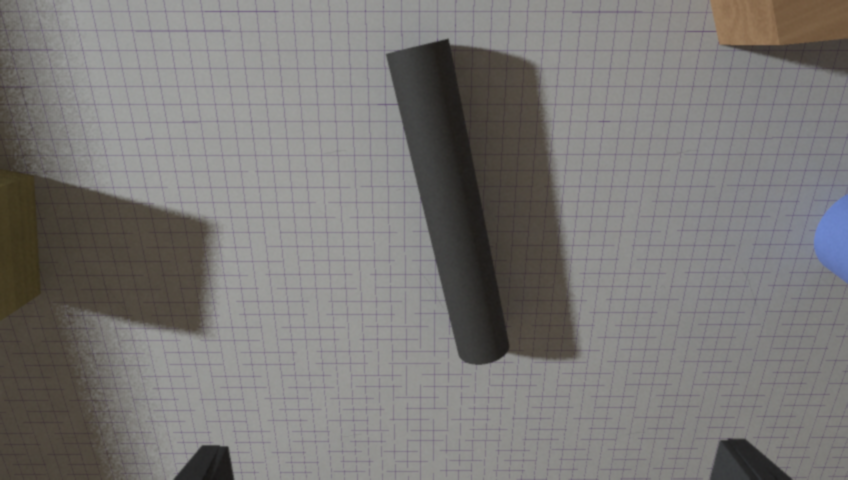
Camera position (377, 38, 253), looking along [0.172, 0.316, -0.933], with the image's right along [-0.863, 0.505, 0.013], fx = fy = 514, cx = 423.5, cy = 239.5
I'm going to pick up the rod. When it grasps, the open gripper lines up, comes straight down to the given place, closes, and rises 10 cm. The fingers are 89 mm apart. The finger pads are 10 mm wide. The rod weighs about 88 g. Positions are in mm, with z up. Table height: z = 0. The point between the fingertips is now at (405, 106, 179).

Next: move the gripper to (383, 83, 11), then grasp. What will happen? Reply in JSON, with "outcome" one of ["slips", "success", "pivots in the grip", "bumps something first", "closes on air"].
{"outcome": "success"}

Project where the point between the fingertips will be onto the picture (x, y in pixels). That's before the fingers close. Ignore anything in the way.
(453, 136)

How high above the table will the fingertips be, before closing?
11 mm

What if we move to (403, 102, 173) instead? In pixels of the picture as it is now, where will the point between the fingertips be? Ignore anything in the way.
(465, 419)

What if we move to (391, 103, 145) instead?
(503, 323)

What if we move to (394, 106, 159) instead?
(507, 373)
